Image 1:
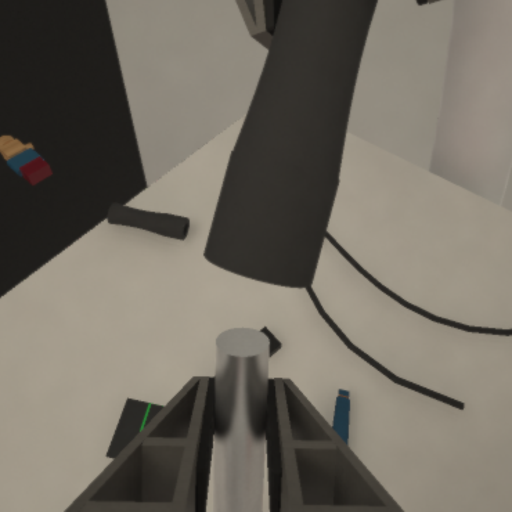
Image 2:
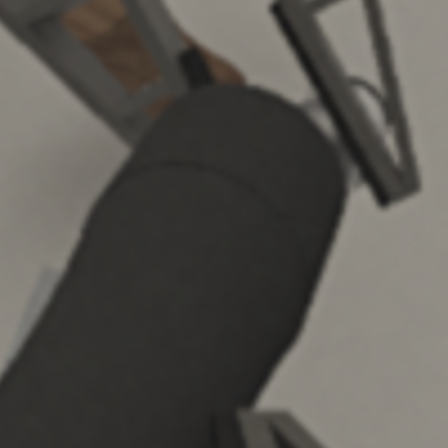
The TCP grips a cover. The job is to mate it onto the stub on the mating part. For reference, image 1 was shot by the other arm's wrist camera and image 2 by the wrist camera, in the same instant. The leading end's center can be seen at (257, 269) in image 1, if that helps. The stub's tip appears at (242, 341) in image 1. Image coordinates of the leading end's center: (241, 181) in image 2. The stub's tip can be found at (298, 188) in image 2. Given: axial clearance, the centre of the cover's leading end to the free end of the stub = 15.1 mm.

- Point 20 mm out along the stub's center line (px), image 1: (245, 233)
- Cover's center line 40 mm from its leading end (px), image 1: (320, 33)
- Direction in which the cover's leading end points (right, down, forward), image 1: [-0.26, 0.97, -0.02]
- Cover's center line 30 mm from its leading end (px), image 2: (145, 361)
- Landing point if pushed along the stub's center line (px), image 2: (260, 161)
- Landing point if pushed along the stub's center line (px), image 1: (254, 353)
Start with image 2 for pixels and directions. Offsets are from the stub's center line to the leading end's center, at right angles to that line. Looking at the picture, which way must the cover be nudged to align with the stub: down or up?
Down
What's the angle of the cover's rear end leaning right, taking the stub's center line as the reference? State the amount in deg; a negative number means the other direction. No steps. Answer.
-6.2
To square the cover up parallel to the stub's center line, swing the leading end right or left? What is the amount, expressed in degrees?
Left, 6.2°
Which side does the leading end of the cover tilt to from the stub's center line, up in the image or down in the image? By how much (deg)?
Up, 16.8°
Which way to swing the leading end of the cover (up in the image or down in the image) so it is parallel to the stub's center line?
Down
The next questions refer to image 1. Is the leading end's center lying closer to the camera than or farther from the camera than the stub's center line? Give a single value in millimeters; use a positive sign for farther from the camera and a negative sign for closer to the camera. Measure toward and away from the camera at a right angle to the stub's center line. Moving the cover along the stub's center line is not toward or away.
-4
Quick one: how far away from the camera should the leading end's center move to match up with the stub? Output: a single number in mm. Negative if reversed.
4
